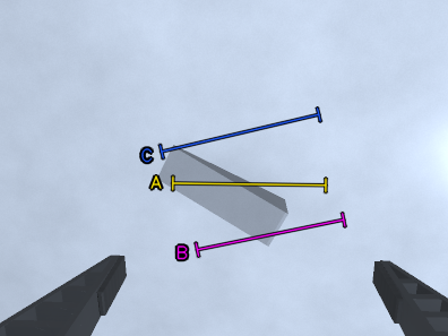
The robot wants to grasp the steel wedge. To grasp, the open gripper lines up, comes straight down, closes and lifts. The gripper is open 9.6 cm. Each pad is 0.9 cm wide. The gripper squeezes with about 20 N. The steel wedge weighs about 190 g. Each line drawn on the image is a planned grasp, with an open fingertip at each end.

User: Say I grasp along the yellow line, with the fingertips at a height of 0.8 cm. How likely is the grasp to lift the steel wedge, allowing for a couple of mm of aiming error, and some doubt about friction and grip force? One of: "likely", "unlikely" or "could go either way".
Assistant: unlikely
